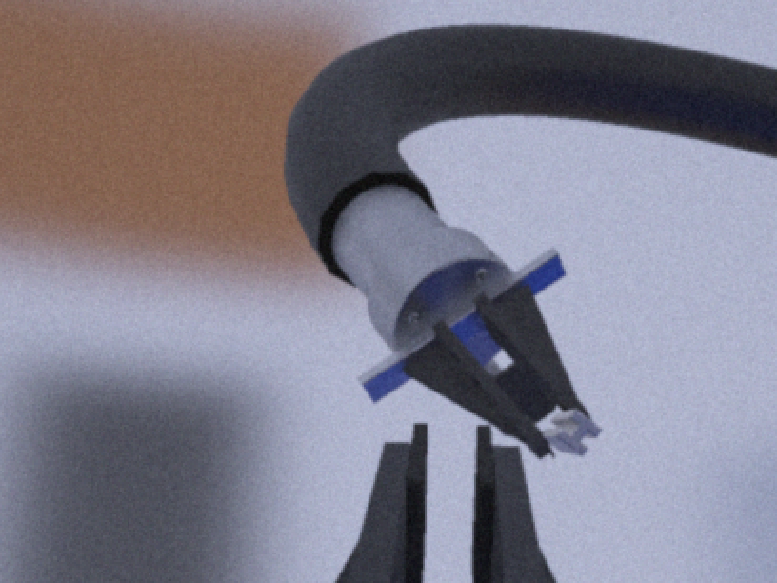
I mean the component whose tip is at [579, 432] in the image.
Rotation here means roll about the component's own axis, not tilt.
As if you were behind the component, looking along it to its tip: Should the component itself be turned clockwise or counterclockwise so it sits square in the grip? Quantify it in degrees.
counterclockwise, 19 deg
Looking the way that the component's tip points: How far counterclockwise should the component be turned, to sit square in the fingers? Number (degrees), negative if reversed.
+19
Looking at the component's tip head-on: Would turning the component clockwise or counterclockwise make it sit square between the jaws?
clockwise
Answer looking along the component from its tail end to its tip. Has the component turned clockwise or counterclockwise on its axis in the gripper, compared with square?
clockwise
